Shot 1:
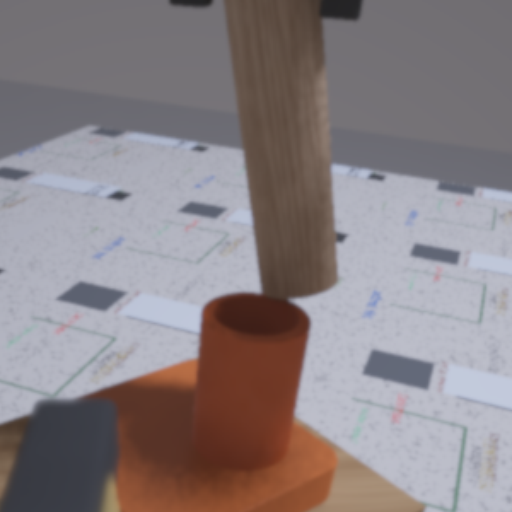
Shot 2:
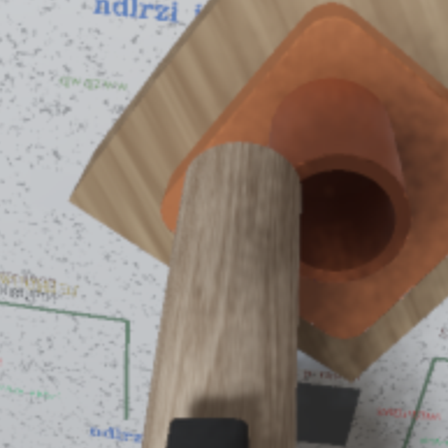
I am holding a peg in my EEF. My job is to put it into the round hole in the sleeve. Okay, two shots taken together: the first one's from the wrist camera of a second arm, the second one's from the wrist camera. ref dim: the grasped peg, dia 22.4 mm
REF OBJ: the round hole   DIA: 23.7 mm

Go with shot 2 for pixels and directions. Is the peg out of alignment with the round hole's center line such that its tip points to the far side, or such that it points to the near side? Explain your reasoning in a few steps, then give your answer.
If it were straight, the peg would be seen about 28° from end-on
It's seen about 42° from end-on
Its back end leans 42 - 28 = 14° to the far side, so its tip points to the near side
So: Near side

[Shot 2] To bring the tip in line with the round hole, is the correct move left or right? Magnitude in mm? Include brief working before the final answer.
Tip at [242, 187], round hole at [336, 222]
Gap along the axis ≈ 2.9 mm
Pushed straight in, it lands at [243, 180]
Its miss has a component of 95.1 px left
Scale that way ≈ 5.07 px/mm
Offset = 95.1 / 5.07 = 18.8 mm
So: 18.8 mm right

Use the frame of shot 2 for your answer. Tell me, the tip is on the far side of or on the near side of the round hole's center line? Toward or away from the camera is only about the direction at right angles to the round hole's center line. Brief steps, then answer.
Shot 2: tip at [242, 187], round hole at [336, 222]
Shot 1: tip at [299, 283], round hole at [256, 315]
Let g be the gap along the axis, d the offset away from shot 2's camera, and s the offset to the right in shot 2
s ≈ -18.8 mm
In shot 2 it looks -7.9 mm out along the axis: 0.51 g + 0.86 d + 0.1 s = -7.9
In shot 1 it looks 10.2 mm out along the axis: 0.9 g + 0.06 d - 0.43 s = 10.2
Solving: g = 2.9 mm, d = -8.7 mm
So: Near side
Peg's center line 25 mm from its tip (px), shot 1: [290, 195]
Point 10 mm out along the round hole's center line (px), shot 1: [260, 280]
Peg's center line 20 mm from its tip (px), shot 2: [234, 264]
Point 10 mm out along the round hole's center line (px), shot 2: [338, 249]
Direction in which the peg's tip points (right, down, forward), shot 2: [0.00, -0.74, 0.68]
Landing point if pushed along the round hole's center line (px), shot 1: [297, 292]
